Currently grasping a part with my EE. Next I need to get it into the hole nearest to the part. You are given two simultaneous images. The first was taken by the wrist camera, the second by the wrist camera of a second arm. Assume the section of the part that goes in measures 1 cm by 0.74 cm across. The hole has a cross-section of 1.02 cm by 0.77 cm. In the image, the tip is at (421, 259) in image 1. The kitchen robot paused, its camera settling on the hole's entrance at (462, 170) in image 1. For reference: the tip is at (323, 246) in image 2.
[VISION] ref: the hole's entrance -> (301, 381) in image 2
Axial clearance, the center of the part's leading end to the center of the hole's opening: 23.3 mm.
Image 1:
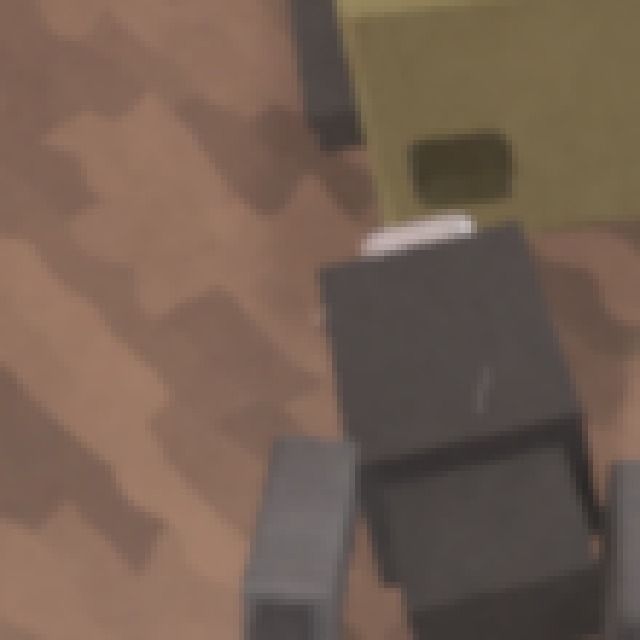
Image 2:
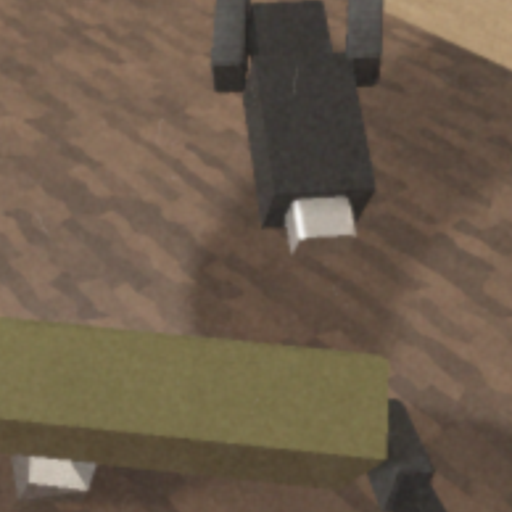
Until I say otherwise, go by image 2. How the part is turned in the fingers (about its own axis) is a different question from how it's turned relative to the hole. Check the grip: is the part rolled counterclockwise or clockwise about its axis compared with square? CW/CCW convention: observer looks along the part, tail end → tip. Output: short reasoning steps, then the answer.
Across its tip, its midline runs from (295, 247) to (351, 244)
Square in the fingers, that would run from (294, 251) to (352, 241)
So it's rolled about 14° counterclockwise
=> Counterclockwise
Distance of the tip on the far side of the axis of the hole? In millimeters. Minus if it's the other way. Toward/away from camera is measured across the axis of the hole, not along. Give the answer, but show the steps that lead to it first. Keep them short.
Image 2: tip at (323, 246), hole at (301, 381)
Image 1: tip at (421, 259), hole at (462, 170)
Let g be the gap along the axis, d the offset away from image 2's camera, and s the offset to the right in image 2
s ≈ 2.5 mm
In image 2 it looks 23.2 mm out along the axis: 0.95 g - 0.3 d = 23.2
In image 1 it looks 8.0 mm out along the axis: 0.45 g + 0.89 d + 0.05 s = 8.0
Solving: g = 23.5 mm, d = -3.0 mm
=> -3.0
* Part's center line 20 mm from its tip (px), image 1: (452, 387)
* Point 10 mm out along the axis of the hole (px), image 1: (457, 219)
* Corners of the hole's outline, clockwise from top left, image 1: (403, 141), (508, 128), (519, 198), (418, 211)
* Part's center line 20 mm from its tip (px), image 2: (306, 145)
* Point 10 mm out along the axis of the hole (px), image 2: (304, 325)
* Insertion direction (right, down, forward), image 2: [-0.11, 0.96, -0.26]
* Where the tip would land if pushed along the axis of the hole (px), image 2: (317, 376)
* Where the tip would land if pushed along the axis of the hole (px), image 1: (437, 140)
